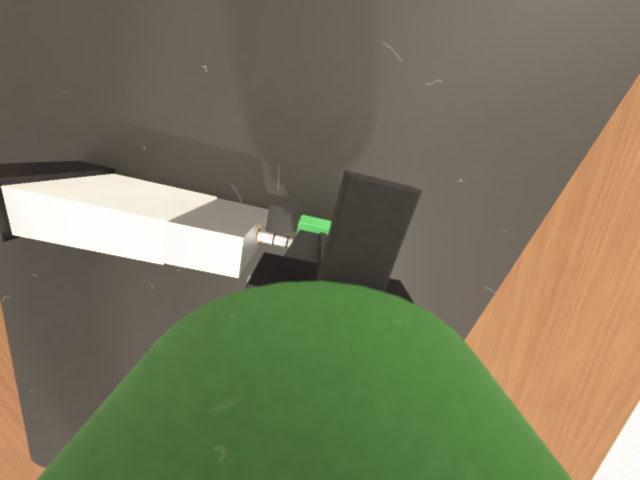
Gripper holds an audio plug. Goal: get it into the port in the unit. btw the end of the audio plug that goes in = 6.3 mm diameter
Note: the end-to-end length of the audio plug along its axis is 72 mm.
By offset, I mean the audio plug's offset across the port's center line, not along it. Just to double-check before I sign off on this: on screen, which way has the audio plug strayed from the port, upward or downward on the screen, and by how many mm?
Downward, 1.0 mm
